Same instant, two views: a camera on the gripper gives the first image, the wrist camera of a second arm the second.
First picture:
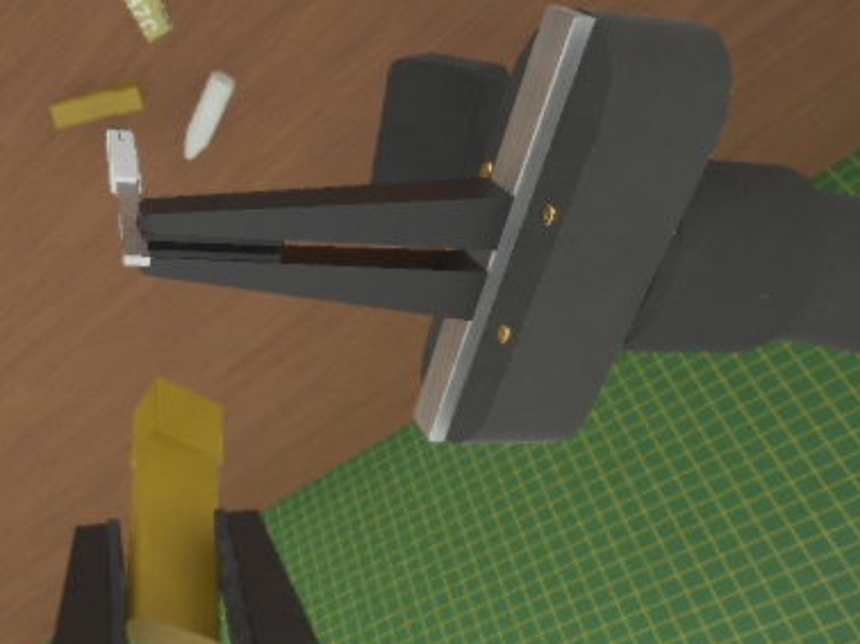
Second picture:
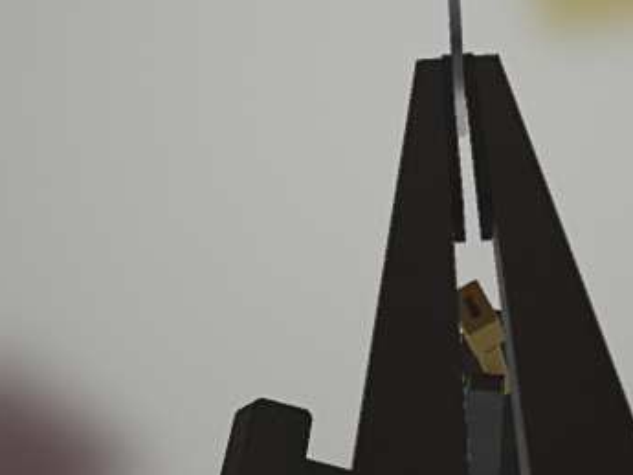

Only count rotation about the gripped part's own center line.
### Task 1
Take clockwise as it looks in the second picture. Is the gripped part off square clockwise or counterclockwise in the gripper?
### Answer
counterclockwise

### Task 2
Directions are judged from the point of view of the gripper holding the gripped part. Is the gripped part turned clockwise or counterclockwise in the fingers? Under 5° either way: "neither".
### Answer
clockwise

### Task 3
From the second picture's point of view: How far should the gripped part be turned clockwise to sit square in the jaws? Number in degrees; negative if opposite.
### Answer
32

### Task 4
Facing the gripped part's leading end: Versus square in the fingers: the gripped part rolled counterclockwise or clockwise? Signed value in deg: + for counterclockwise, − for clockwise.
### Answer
32
